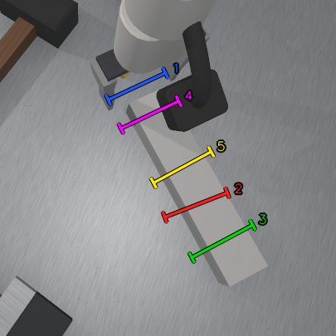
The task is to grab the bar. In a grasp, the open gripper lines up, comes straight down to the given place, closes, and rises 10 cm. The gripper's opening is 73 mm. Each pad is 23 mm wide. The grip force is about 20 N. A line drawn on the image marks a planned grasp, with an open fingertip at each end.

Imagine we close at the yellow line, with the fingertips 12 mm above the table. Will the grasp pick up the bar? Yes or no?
Yes
